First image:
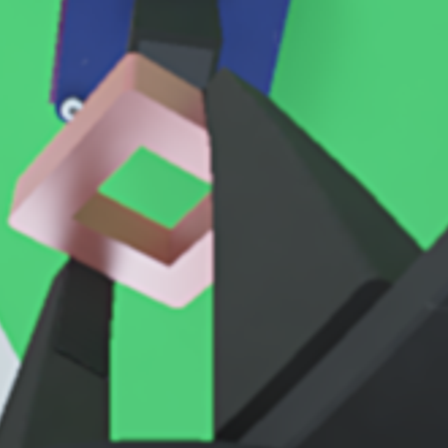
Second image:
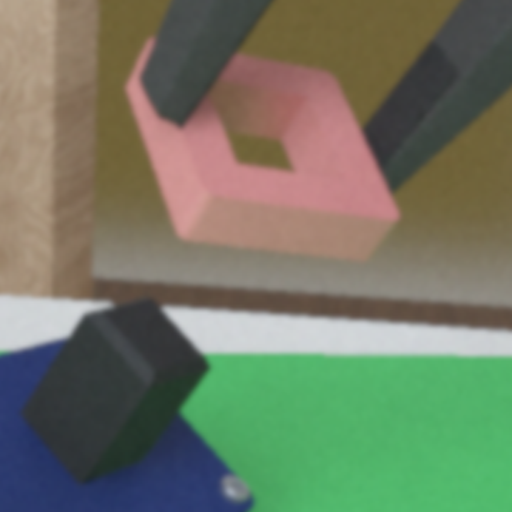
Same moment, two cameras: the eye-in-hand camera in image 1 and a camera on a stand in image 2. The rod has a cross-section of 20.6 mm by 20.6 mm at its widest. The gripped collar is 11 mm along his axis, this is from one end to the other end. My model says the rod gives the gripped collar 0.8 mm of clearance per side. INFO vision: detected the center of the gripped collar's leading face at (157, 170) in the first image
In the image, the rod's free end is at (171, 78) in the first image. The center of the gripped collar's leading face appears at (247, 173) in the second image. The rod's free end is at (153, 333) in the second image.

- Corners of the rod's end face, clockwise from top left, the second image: (100, 310), (153, 298), (205, 355), (154, 371)
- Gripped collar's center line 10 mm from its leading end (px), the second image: (271, 132)
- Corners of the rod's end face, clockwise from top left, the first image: (140, 40), (213, 50), (201, 115), (129, 105)
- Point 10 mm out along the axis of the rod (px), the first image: (171, 98)
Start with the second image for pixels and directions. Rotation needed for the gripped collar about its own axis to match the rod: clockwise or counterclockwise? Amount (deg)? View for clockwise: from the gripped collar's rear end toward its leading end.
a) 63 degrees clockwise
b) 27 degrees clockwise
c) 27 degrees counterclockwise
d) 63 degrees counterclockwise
c
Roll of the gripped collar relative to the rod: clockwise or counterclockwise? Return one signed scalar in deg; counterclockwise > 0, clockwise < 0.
-27
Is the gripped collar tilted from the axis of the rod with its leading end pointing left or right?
Right
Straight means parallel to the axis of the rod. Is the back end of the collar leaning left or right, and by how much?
Left, 3°
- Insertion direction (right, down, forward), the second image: [-0.50, 0.65, 0.58]
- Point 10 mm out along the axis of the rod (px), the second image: (178, 297)
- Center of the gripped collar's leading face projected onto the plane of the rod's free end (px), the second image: (144, 324)
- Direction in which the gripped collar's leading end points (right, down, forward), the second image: [-0.40, 0.59, 0.70]
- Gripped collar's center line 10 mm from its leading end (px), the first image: (156, 207)
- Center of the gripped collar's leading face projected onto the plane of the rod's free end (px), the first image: (159, 77)
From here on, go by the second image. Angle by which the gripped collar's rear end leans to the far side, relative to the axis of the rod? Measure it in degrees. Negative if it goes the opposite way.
-9
